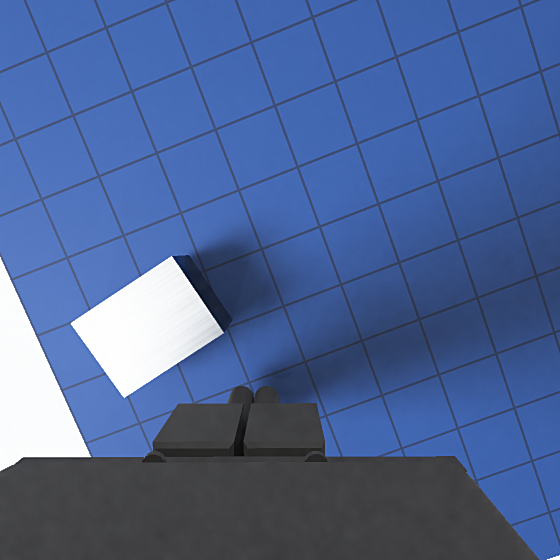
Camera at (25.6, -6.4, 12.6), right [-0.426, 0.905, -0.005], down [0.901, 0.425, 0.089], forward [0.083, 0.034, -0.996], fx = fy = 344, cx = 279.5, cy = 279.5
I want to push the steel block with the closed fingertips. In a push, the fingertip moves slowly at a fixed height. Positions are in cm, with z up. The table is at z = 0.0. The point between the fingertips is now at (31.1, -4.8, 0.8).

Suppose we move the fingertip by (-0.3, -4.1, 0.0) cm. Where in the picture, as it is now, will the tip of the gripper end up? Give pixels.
(153, 352)

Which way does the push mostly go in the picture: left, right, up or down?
left

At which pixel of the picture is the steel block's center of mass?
(158, 321)

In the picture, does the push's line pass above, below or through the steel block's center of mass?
Below it

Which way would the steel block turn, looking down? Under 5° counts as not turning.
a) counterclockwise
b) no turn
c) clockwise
c
